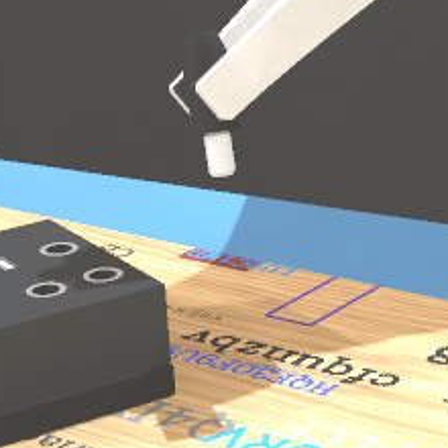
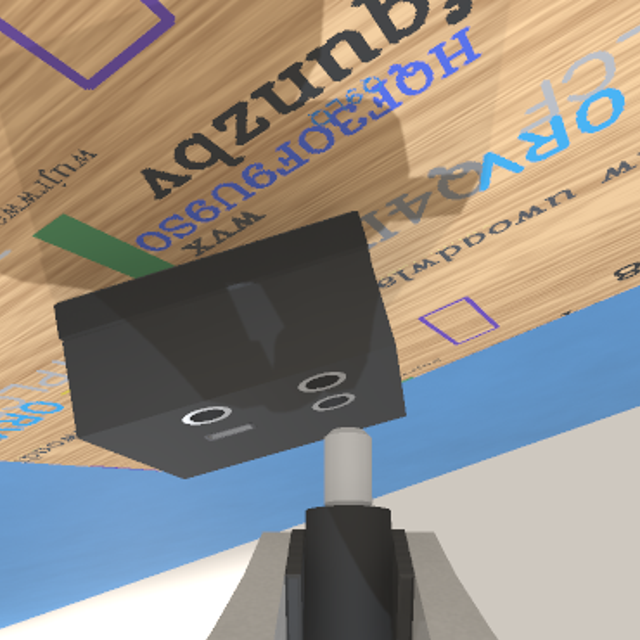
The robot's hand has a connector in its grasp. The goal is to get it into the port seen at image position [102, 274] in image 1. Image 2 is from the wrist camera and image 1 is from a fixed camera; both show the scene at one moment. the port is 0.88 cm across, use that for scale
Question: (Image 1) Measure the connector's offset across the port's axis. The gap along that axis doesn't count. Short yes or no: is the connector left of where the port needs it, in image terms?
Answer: No
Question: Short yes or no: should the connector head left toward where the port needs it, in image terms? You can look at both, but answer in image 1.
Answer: Yes
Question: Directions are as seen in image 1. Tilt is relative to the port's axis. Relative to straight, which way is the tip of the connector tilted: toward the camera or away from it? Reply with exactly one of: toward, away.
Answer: toward
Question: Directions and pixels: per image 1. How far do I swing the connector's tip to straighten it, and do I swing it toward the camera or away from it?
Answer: 13.7°, away from the camera
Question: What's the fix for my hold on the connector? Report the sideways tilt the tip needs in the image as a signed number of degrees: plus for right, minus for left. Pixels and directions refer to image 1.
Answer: -4.6°
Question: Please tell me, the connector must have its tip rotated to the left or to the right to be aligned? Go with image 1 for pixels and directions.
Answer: To the left.
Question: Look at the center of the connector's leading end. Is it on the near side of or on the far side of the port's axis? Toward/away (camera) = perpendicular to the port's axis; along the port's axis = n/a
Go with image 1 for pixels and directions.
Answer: far side
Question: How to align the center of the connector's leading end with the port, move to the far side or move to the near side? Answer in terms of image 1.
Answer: near side
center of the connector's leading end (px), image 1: [223, 175]
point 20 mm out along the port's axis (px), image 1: [97, 213]
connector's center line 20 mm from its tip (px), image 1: [213, 112]
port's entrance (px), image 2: [322, 382]
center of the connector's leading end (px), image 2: [347, 431]
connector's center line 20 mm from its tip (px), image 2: [348, 547]
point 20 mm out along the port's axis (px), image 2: [342, 458]
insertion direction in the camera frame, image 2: [-0.25, -0.93, 0.26]
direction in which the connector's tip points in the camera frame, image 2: [0.00, -0.96, 0.27]
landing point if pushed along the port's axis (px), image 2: [314, 309]
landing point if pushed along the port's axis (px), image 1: [228, 248]
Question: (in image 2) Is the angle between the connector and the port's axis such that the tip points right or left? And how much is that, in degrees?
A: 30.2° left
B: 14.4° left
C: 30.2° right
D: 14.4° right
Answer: D
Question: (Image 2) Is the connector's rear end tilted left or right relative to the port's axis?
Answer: left
